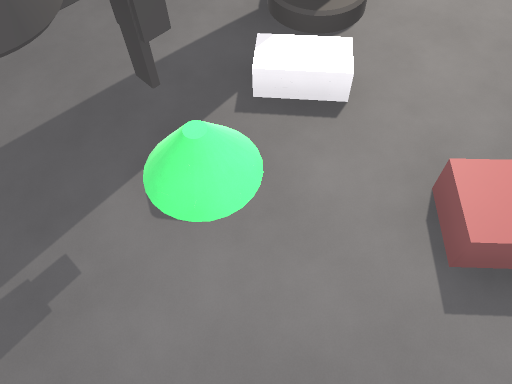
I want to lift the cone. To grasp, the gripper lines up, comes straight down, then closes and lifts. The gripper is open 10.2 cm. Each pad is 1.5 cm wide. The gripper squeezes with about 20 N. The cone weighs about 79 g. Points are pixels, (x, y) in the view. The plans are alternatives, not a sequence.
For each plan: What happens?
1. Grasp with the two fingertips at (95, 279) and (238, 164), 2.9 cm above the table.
The fingers miss it, and close on air.
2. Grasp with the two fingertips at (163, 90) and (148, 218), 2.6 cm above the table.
A finger catches its edge, and pushes it aside.
